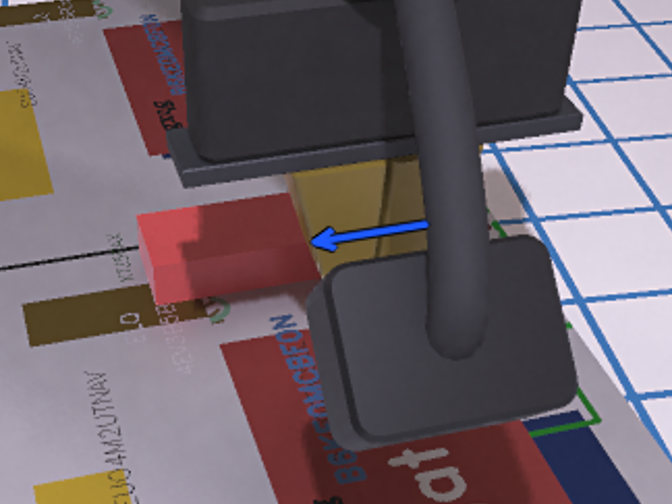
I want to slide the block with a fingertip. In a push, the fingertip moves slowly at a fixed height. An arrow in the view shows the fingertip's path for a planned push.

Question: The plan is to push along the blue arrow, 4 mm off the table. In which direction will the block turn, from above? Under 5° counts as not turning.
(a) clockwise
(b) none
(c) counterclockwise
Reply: b
